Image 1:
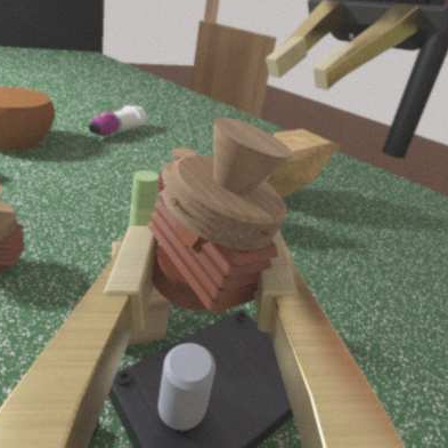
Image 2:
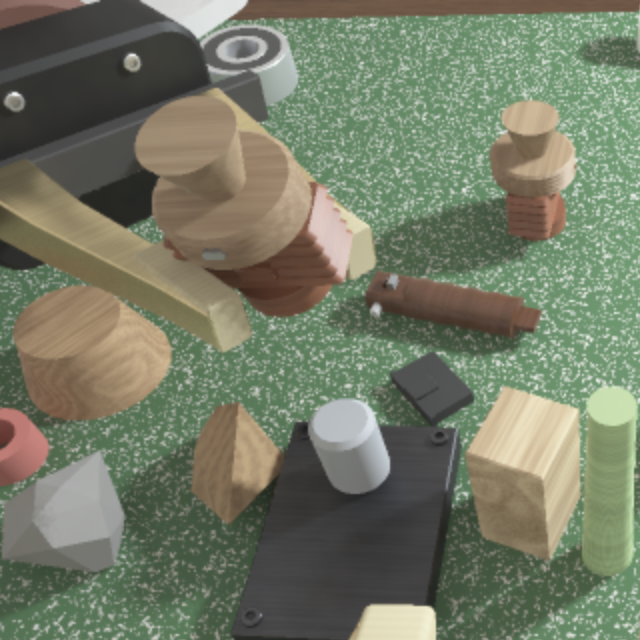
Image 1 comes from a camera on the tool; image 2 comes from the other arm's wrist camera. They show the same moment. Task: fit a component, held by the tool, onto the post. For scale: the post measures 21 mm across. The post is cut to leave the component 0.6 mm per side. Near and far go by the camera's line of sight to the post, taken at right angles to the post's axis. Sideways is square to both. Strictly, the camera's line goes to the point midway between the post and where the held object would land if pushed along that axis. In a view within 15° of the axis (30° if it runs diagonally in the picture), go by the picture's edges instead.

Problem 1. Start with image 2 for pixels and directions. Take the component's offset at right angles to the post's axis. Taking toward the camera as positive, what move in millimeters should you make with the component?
11.2 mm
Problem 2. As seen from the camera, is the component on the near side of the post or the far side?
far
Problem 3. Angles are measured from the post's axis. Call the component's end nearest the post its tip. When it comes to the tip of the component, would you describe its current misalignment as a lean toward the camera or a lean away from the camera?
Away
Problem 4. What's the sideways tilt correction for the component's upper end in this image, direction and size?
Right, 11°
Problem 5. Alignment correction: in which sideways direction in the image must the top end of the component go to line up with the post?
Right
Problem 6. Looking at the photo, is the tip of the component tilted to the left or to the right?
To the right.
